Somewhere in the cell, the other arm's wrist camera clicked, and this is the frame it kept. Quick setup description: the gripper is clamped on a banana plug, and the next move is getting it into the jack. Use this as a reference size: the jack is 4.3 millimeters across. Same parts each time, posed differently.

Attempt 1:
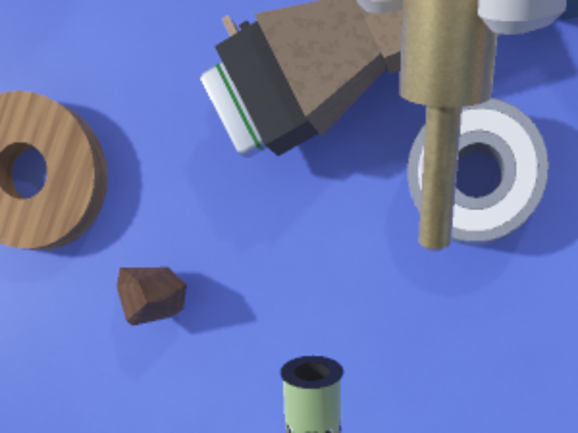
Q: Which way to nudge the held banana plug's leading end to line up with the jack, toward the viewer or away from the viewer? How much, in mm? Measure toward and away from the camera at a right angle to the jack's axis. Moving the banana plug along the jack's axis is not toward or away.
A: 9 mm toward
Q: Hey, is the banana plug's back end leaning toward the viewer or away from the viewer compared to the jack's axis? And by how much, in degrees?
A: 1 degree toward
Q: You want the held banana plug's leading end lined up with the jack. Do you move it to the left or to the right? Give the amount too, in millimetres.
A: 15 mm left

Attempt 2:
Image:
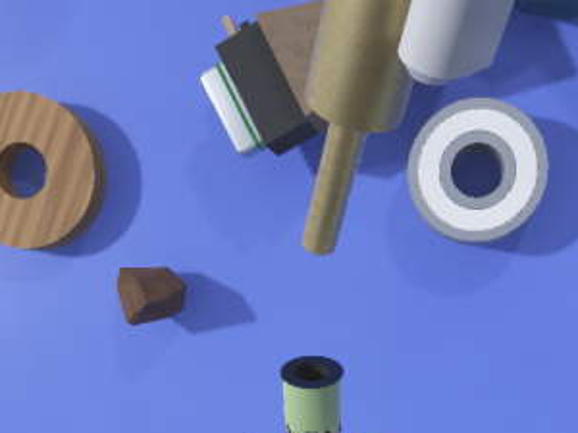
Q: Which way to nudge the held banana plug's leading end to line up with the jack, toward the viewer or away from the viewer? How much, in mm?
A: 3 mm toward
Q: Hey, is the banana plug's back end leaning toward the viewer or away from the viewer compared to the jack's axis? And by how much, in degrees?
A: 13 degrees toward
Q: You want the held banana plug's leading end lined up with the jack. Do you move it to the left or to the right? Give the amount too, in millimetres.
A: 1 mm left

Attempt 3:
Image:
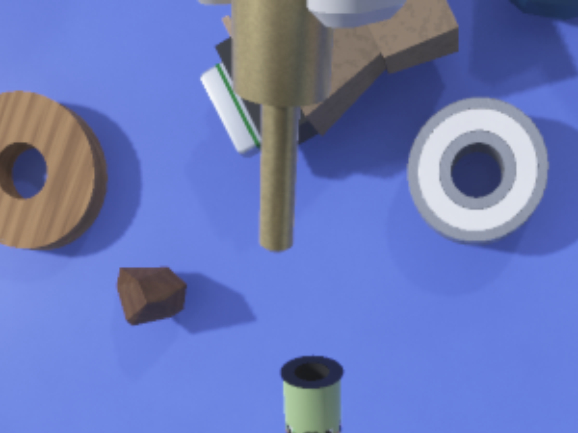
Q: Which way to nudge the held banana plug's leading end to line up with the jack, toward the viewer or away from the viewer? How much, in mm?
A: 4 mm toward
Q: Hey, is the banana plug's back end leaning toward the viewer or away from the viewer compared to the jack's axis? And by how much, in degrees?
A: 4 degrees toward
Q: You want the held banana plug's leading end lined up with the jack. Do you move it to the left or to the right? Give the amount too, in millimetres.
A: 4 mm right

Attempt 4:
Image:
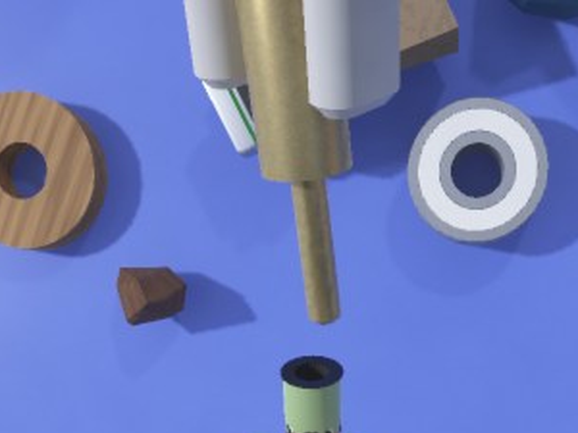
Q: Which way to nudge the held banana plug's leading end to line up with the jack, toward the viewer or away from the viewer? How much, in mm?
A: 2 mm toward
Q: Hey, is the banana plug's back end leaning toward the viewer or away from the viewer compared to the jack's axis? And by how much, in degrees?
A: 5 degrees away
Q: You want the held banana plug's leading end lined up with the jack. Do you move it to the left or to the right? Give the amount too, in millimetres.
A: 2 mm left

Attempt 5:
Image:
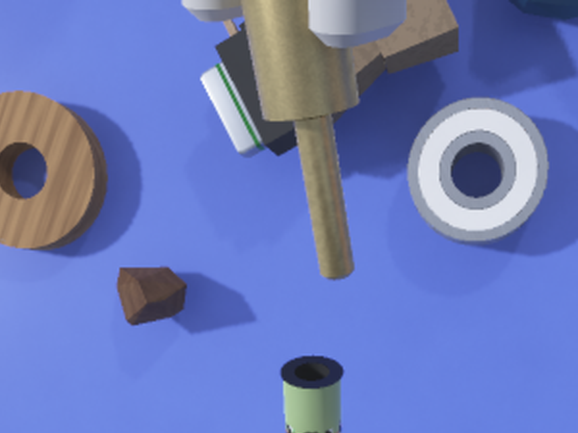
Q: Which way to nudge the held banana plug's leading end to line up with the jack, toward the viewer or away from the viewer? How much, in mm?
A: 1 mm away
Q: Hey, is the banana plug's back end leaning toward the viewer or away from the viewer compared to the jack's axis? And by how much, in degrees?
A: 7 degrees away
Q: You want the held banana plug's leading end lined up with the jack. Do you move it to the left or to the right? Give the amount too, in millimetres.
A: 3 mm left

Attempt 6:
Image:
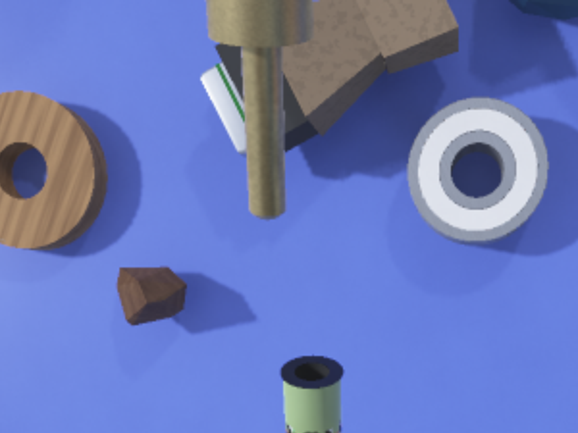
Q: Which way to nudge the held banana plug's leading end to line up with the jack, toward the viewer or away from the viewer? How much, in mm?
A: 1 mm away
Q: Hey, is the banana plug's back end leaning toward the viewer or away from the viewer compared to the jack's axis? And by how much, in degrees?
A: 0 degrees
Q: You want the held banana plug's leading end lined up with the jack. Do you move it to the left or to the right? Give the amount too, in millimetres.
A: 4 mm right

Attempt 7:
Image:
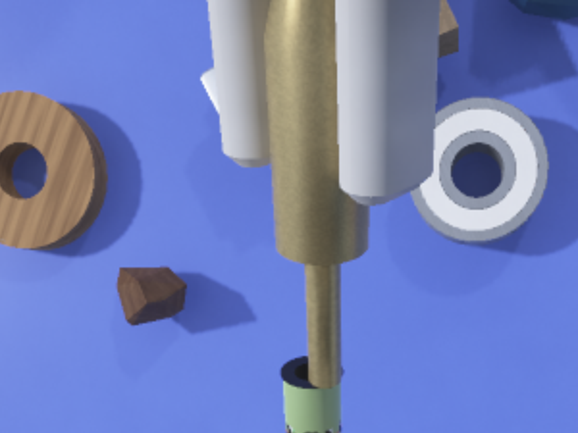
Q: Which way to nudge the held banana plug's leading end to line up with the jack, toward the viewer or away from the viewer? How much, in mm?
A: 3 mm away
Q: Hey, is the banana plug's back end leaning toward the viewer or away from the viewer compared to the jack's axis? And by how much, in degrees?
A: 2 degrees toward
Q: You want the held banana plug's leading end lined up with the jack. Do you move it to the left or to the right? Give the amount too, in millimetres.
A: 2 mm left

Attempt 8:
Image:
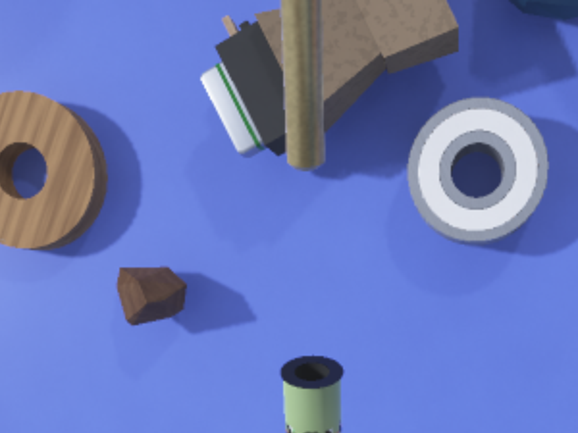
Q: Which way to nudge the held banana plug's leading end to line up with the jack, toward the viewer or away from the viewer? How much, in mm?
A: 0 mm
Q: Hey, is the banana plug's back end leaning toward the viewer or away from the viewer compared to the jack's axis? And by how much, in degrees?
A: 0 degrees
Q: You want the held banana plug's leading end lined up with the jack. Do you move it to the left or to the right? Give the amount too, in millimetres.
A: 0 mm
